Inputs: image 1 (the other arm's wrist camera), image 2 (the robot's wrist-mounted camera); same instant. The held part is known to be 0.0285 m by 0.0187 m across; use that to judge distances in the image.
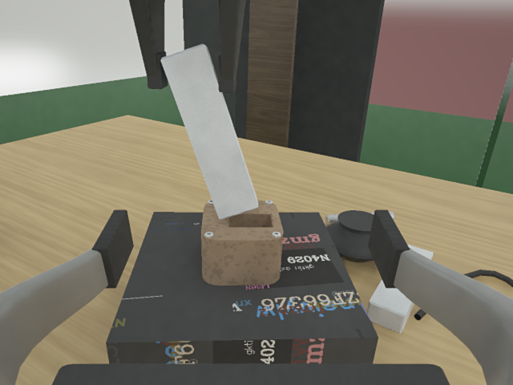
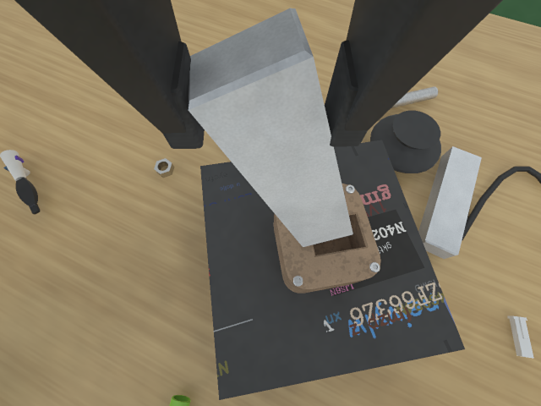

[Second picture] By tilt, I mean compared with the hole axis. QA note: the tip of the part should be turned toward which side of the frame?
Left
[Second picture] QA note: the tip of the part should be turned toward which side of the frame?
Left
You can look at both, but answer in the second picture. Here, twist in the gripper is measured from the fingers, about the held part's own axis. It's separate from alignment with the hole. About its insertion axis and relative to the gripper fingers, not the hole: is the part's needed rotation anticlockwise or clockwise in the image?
clockwise
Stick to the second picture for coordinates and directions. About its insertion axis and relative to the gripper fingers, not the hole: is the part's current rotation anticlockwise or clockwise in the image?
anticlockwise
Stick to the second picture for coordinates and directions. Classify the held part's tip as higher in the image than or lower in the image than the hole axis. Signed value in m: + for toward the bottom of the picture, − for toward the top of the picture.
-0.003
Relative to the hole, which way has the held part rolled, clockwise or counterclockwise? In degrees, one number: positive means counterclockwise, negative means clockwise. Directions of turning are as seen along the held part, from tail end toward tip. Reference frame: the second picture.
0
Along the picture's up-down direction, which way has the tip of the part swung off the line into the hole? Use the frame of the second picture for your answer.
Downward
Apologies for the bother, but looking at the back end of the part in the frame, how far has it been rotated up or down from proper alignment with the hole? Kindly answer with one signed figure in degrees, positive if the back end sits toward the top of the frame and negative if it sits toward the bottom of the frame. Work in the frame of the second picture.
+4°
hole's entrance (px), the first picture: (250, 219)
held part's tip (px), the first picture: (239, 210)
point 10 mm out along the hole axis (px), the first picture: (250, 207)
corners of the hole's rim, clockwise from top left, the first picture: (228, 213), (270, 213), (273, 226), (229, 226)
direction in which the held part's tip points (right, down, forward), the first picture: [0.30, 0.90, 0.30]
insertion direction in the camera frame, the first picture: [-0.03, 0.91, 0.42]
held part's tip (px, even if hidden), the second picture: (323, 226)
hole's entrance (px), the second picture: (336, 233)
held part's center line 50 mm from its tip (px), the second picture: (303, 185)
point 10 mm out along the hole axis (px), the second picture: (340, 228)
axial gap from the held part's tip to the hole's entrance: 0.005 m
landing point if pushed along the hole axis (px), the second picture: (321, 229)
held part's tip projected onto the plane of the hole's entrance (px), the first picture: (239, 216)
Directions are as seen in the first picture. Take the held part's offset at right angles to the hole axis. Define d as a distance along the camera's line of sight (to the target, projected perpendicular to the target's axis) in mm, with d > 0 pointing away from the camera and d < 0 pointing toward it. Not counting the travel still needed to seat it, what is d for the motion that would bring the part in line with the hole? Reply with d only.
-4
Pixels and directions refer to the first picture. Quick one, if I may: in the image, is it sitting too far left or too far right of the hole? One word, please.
left
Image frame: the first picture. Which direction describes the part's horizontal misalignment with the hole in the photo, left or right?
Left
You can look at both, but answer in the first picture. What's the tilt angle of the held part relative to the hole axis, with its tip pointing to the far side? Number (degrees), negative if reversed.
-7
